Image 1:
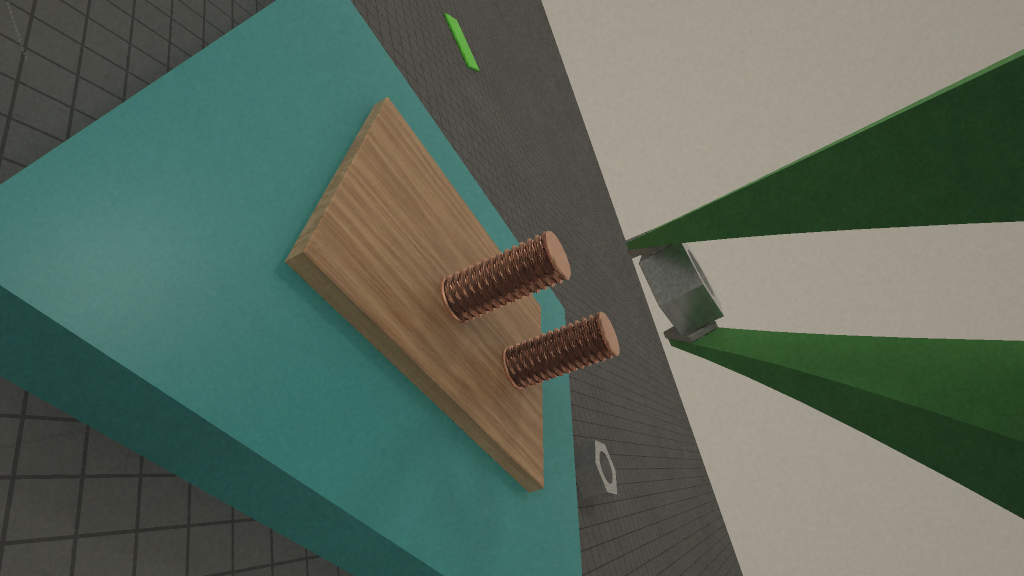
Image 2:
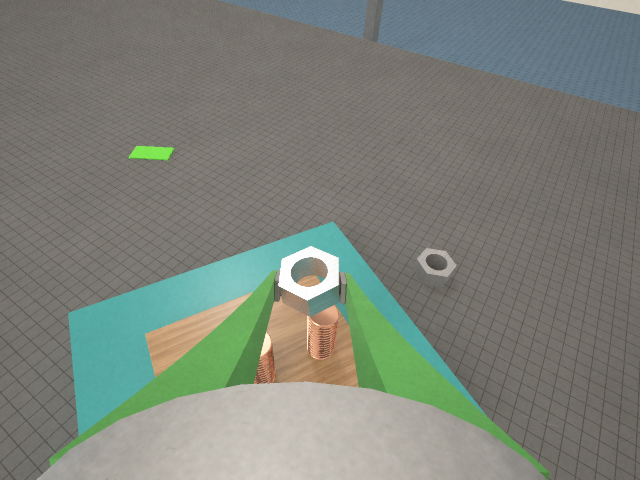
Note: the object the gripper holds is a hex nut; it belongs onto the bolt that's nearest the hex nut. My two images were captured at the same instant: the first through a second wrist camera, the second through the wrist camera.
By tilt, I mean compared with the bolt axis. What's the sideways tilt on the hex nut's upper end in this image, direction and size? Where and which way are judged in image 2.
Left, 6°
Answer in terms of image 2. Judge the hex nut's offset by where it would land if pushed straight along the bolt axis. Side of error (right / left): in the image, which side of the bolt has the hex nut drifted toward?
Left
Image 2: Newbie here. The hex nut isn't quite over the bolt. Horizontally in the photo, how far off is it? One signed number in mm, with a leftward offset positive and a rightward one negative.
+6.4 mm
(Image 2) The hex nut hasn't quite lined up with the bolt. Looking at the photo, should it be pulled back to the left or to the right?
It should be pulled back to the right.
